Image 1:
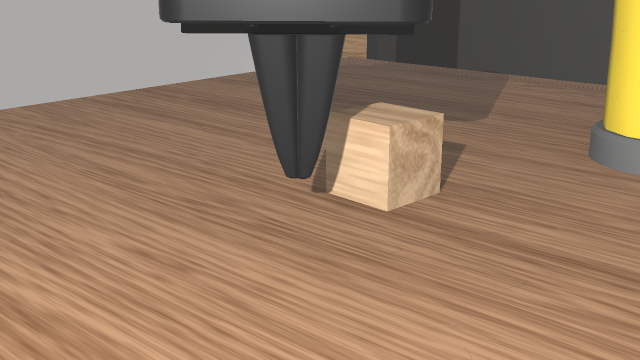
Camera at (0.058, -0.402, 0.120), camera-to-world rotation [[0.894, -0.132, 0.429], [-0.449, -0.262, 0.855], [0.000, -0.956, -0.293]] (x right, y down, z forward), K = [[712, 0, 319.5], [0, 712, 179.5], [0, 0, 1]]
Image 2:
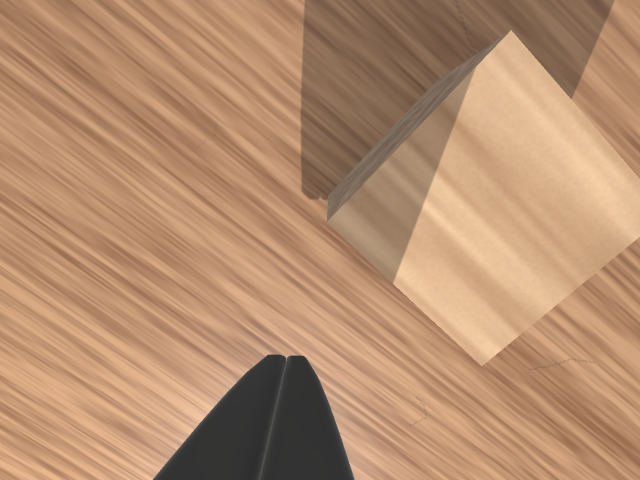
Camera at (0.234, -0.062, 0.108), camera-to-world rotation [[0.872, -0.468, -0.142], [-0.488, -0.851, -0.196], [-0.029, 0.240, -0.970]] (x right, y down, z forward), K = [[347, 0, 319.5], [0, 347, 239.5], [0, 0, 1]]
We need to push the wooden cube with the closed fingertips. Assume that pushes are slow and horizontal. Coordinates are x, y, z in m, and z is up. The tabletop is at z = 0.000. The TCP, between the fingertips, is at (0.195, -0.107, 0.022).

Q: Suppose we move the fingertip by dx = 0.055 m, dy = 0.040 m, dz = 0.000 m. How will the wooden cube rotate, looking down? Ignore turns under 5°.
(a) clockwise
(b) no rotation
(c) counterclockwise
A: a
